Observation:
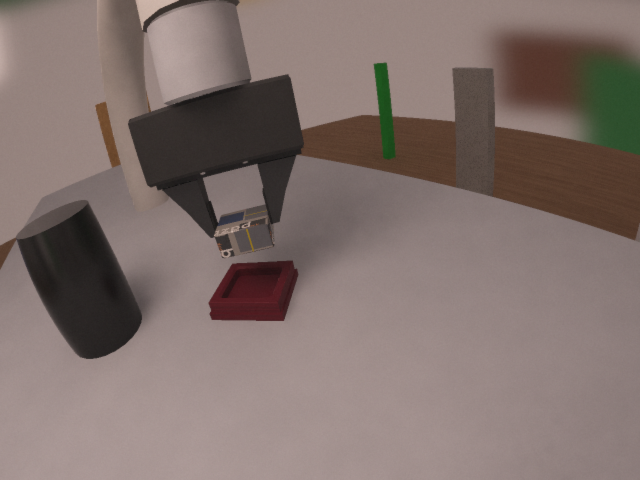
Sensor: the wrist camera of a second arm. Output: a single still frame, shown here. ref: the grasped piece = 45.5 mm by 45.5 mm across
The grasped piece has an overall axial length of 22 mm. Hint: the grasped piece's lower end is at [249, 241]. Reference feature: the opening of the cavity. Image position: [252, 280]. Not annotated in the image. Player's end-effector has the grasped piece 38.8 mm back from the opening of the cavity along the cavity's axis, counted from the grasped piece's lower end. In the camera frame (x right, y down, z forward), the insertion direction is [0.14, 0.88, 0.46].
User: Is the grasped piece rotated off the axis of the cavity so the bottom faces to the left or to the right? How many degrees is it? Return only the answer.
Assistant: 2° right

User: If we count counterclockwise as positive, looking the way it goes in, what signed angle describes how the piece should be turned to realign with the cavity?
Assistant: -15°

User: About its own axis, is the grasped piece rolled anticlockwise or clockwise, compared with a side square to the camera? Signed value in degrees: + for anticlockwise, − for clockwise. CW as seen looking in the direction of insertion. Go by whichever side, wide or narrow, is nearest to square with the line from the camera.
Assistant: -10

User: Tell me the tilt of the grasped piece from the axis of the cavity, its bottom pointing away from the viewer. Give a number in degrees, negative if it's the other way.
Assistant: -1
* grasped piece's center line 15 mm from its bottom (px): [244, 225]
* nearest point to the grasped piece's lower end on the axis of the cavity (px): [241, 244]
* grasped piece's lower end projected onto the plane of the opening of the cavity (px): [259, 277]
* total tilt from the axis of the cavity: 2°
